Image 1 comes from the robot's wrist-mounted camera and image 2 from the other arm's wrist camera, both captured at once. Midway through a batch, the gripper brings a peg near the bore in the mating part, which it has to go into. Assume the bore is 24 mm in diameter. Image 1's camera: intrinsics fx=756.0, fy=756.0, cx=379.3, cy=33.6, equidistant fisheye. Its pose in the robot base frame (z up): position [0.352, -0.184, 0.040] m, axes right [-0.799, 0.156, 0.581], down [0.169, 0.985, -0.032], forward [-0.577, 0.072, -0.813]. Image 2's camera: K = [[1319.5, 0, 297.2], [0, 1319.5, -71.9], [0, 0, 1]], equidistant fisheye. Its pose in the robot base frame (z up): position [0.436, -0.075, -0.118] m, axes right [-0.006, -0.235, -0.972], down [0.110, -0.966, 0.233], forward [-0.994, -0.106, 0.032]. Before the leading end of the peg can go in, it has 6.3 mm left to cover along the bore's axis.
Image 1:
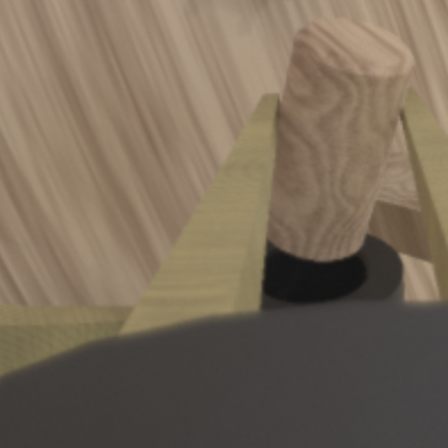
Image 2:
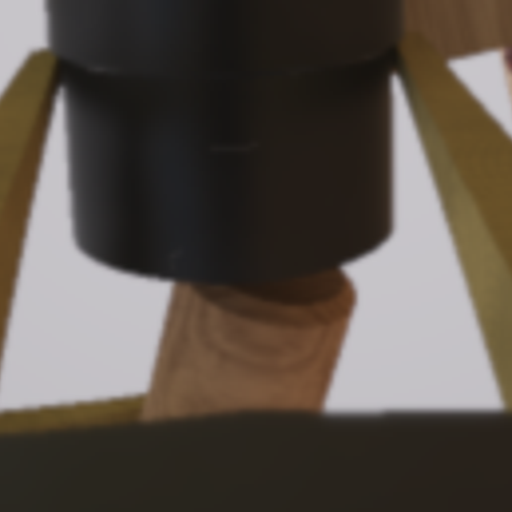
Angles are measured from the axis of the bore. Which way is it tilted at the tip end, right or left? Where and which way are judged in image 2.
right

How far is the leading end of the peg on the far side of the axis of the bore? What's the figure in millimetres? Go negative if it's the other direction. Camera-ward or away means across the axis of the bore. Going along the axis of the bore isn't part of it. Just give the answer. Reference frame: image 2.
+2.8

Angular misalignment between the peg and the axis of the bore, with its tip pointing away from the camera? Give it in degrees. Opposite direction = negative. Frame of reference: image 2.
-9

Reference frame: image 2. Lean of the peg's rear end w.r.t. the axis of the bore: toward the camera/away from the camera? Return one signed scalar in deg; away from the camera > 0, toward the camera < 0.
+9

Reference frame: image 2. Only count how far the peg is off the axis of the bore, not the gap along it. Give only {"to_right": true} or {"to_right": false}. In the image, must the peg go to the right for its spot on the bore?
{"to_right": false}

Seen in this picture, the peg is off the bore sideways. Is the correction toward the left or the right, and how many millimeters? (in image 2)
Toward the left, 4.6 mm
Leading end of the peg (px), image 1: (309, 232)
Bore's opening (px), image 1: (310, 270)
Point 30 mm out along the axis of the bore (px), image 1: (300, 141)
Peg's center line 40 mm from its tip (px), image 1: (350, 68)
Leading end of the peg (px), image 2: (271, 263)
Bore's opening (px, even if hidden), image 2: (233, 225)
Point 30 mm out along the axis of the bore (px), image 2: (242, 439)
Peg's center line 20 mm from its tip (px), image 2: (238, 389)
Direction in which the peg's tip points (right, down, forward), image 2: [0.23, -0.94, -0.24]
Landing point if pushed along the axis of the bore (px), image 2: (270, 216)
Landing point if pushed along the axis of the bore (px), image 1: (311, 257)
